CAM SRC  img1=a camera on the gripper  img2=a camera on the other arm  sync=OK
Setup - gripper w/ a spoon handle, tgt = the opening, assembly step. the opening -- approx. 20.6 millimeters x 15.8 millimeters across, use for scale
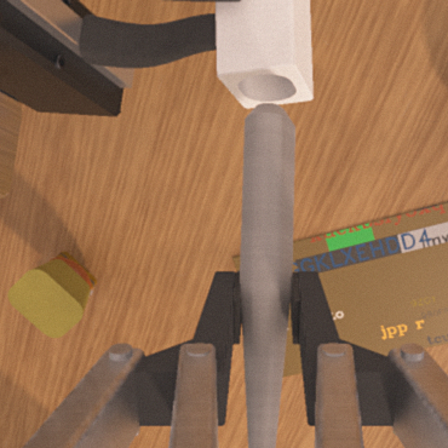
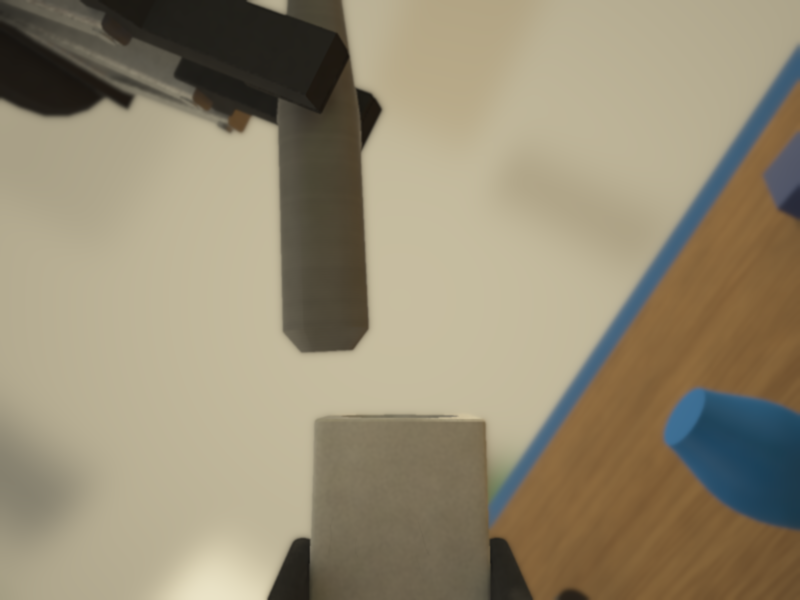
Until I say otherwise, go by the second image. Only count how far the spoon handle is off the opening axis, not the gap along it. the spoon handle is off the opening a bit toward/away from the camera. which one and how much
away, 5.1 mm
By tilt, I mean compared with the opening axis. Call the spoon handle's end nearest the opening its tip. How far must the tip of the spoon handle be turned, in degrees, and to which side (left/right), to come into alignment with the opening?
3 degrees, left
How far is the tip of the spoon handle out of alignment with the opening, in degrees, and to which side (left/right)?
3 degrees, right
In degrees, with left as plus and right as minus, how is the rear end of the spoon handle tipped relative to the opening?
+3°
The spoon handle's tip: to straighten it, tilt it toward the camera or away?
Toward, by 2°.
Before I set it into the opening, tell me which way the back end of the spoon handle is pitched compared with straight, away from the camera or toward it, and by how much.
Toward the camera by 2°
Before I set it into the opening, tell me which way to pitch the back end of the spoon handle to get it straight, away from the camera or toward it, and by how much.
Away from the camera by 2°
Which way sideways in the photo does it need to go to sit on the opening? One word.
right
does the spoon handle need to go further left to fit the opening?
no
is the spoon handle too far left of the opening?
yes
